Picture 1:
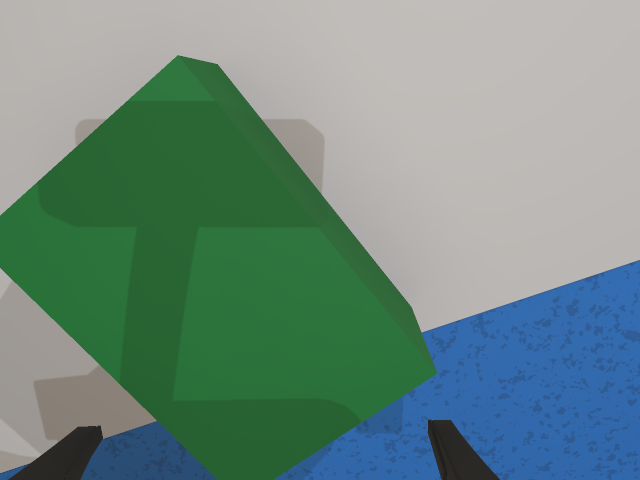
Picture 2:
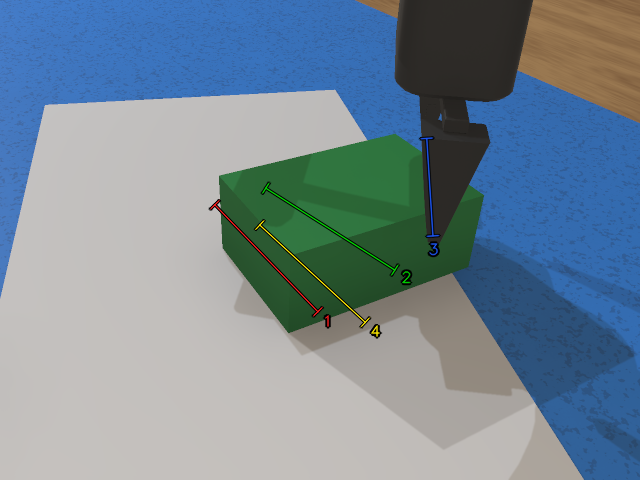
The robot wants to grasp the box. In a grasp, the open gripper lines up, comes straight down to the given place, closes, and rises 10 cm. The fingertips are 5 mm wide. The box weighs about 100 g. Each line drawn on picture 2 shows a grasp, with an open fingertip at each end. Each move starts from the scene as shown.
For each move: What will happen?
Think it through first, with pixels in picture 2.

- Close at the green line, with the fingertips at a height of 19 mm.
Open fingertips: [265, 188] and [394, 270]
Way in: clear.
The fingers overlap it by 28 mm from their tips.
Width at the pads: 79 mm
Once gripped, the pads press on it about 10° from head-on.
Weight: about 100 g
Center of mass: [347, 222], 7 mm horizontally from the middle of where it's gripped
The pads can hold that.
Answer: It's held firmly, and lifts cleanly.

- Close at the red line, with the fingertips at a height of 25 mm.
Open fingertips: [214, 204] and [317, 311]
Way in: clear.
The fingers overlap it by 21 mm from their tips.
Width at the pads: 77 mm
Once gripped, the pads press on it head-on.
Weight: about 100 g
Center of mass: [347, 222], 56 mm horizontally from the middle of where it's gripped
The pads can hold that.
Answer: It's held firmly, and lifts cleanly.
